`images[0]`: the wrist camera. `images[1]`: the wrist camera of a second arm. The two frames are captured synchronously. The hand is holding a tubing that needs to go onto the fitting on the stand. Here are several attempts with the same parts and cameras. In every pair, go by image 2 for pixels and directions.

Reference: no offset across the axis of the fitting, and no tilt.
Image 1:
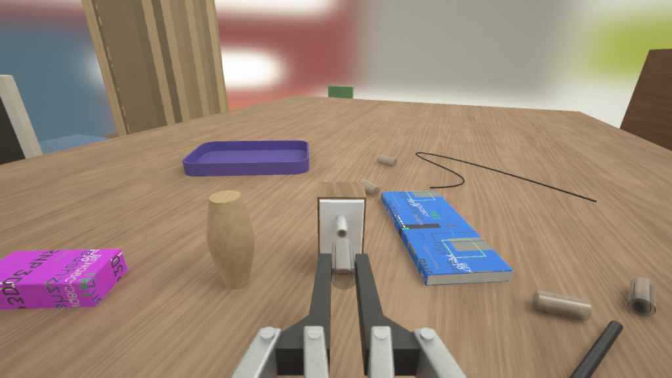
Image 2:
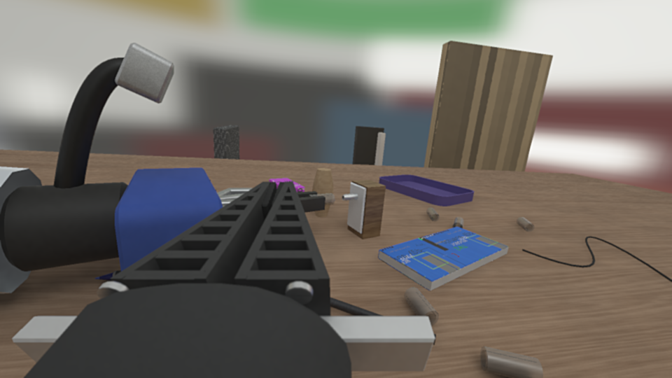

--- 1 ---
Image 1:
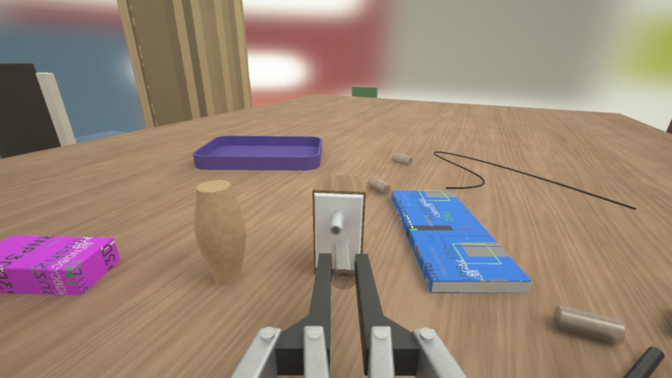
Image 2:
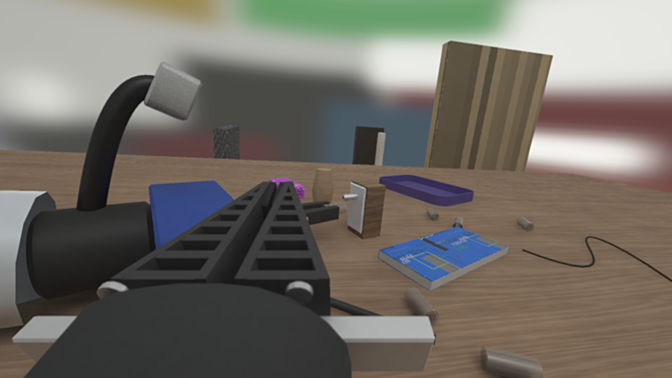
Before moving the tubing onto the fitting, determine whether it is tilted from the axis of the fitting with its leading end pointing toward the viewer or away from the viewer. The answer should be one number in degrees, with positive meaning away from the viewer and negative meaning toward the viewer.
4
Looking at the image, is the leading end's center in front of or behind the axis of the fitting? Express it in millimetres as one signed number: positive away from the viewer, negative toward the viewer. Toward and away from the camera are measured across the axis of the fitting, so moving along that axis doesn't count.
-0.2
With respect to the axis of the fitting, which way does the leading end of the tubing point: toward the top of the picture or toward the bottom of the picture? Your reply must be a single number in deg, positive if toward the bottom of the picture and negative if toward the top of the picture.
-2
